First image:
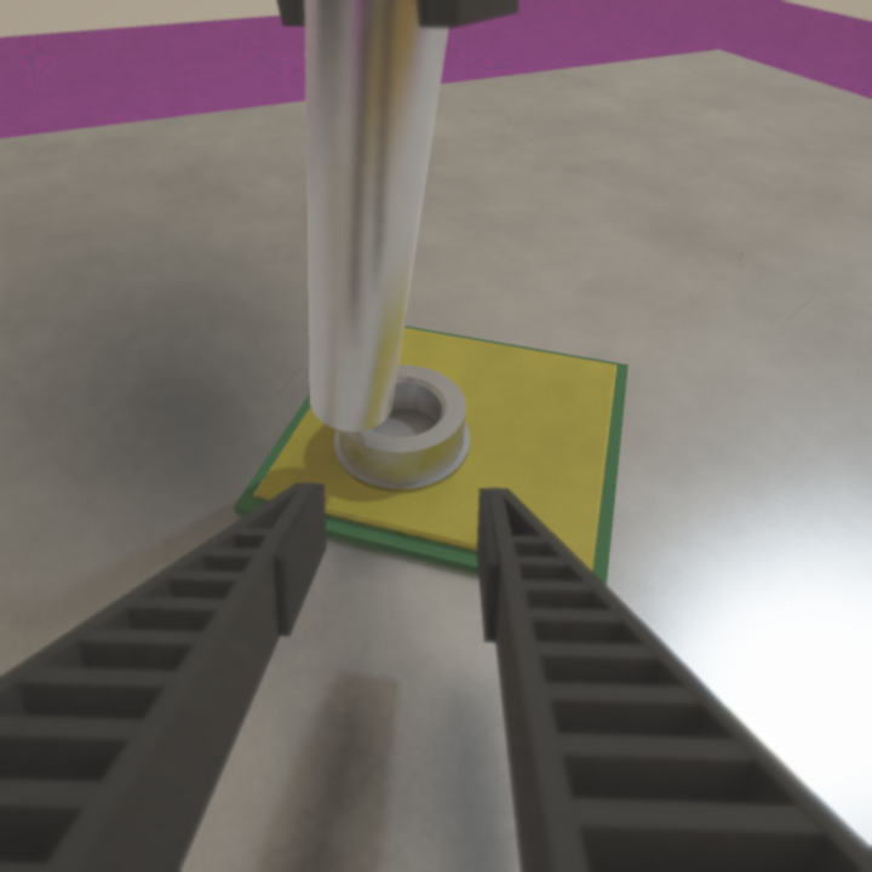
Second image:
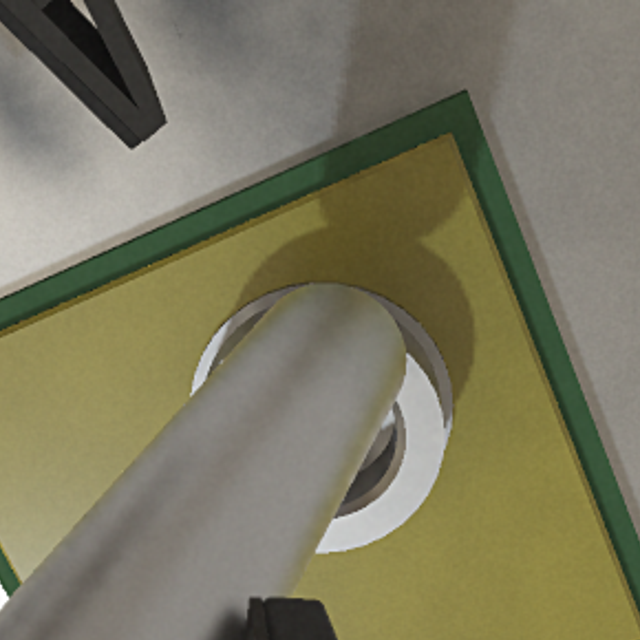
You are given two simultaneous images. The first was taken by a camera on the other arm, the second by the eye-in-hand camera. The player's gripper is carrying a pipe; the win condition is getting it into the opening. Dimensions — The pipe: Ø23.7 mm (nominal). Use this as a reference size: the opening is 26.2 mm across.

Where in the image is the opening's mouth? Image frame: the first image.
(400, 405)
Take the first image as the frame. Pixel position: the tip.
(351, 399)
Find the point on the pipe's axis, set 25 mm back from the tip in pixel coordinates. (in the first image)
(356, 334)
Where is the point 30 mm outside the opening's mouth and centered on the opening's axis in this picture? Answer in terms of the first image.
(397, 326)
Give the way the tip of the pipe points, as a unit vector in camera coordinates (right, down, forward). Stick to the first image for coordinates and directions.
[-0.15, 0.62, 0.77]
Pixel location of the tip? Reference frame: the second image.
(328, 359)
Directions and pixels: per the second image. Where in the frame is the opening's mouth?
(317, 439)
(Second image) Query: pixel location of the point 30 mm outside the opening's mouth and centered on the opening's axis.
(310, 511)
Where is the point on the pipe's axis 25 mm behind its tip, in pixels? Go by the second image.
(290, 413)
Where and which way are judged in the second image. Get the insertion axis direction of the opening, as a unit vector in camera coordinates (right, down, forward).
[0.15, -0.41, 0.90]
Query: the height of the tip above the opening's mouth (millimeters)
14
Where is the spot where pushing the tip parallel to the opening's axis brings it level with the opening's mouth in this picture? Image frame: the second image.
(330, 333)
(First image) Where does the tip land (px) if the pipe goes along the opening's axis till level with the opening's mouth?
(355, 433)
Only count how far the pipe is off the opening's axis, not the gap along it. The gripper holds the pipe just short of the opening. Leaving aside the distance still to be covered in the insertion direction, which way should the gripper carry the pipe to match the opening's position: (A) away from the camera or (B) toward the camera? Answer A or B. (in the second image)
A
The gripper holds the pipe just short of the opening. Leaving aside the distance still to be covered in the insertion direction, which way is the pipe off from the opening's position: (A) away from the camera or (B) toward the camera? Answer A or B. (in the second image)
B
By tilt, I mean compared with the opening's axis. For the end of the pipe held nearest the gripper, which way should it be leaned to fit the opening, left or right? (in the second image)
right
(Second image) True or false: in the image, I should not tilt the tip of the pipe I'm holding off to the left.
False
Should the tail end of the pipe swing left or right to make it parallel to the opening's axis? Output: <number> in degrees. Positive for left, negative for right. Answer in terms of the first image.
7
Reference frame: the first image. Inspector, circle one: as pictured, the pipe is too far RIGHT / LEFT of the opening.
Left
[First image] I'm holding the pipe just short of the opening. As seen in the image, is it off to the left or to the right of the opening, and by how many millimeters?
To the left, 15 mm
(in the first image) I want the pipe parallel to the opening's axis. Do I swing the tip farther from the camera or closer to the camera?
Closer
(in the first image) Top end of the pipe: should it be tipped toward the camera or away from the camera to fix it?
away
